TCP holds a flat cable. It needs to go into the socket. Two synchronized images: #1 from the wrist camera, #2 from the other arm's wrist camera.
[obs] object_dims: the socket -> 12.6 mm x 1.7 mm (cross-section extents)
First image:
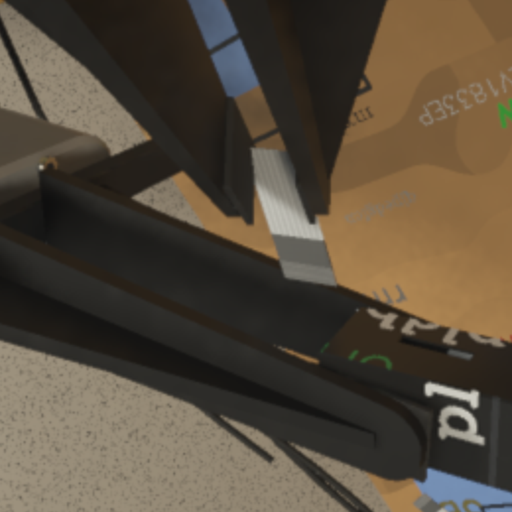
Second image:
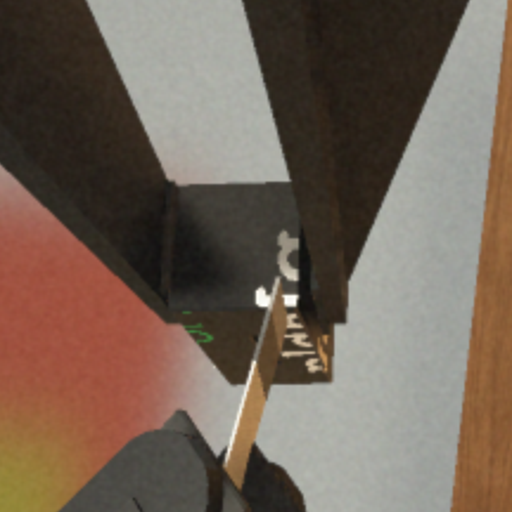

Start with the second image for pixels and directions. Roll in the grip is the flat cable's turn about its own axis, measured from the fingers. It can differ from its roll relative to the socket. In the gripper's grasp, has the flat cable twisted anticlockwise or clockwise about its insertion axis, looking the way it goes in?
Clockwise
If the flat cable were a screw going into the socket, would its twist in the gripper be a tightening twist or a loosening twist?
It would be a tightening twist of 29 degrees.
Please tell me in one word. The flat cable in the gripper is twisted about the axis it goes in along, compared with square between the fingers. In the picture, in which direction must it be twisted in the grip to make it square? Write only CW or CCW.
CCW
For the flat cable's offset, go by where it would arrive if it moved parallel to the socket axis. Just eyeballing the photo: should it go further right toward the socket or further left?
It should go further left.
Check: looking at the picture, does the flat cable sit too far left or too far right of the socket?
Too far right
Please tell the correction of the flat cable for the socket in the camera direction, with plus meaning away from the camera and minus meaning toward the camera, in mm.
+28.2 mm
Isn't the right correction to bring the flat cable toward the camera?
No
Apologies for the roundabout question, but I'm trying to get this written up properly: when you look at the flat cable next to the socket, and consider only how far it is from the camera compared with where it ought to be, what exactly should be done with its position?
Move it farther from the camera
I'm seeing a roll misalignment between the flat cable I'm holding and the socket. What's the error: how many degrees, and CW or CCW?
5° CW
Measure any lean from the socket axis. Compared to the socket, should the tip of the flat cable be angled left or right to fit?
Left.
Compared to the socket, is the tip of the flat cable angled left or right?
Right.
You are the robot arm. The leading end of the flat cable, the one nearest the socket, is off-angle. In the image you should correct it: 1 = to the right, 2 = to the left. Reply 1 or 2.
2
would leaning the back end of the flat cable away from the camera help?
yes
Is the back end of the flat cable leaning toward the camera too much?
Yes
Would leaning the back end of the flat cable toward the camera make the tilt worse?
Yes
